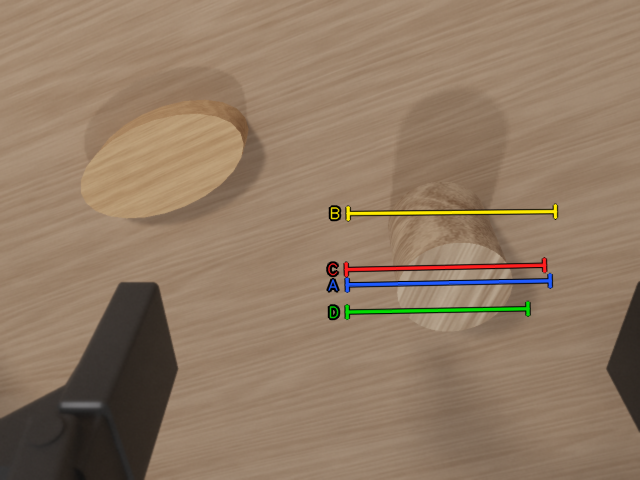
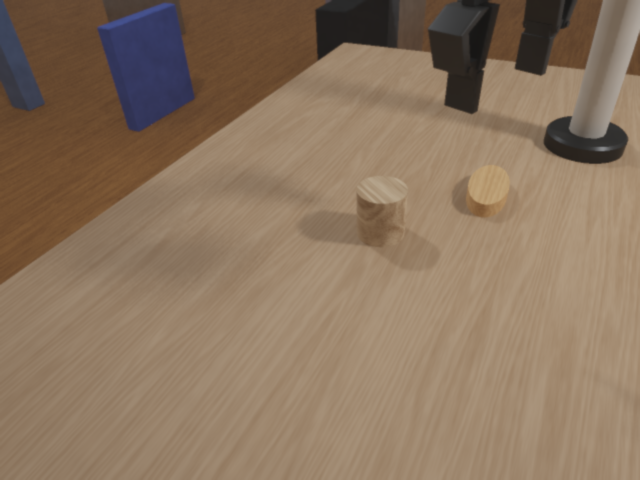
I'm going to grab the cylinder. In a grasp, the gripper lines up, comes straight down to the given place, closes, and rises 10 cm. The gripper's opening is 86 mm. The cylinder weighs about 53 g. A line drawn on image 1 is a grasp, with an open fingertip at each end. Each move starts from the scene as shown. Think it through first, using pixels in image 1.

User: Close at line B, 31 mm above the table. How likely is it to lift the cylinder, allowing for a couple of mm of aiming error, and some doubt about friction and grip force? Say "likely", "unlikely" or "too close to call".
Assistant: Open fingertips: (348, 213) and (555, 211)
Way in: clear.
The fingers overlap it by 19 mm from their tips.
They meet a corner or a slope.
That's too steep for friction to hold.
Answer: unlikely

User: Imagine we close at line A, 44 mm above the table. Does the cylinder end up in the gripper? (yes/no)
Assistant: Open fingertips: (347, 284) and (550, 280)
Way in: clear.
The fingers overlap it by 7 mm from their tips.
Width at the pads: 46 mm
Once gripped, the pads press on it head-on.
Weight: about 53 g
Center of mass: (444, 254), 2 mm horizontally from the middle of where it's gripped
The pads can hold that.
Answer: yes

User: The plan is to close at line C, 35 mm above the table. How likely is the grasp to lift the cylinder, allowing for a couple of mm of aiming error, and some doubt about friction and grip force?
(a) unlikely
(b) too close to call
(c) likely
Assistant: Open fingertips: (346, 269) and (544, 265)
Way in: clear.
The fingers overlap it by 15 mm from their tips.
Width at the pads: 46 mm
Once gripped, the pads press on it head-on.
Weight: about 53 g
Center of mass: (444, 254), 1 mm horizontally from the middle of where it's gripped
The pads can hold that.
Answer: c
